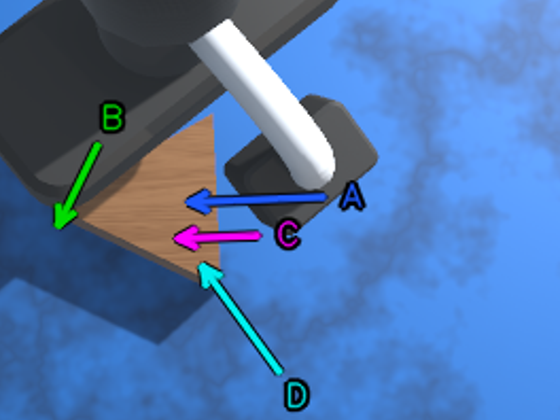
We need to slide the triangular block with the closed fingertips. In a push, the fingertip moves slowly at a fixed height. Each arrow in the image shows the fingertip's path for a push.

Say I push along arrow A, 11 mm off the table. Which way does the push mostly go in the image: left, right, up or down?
left

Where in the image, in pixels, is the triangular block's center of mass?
(161, 206)

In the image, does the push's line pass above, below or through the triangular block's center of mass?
Through it

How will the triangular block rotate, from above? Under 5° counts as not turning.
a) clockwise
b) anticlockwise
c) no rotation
c
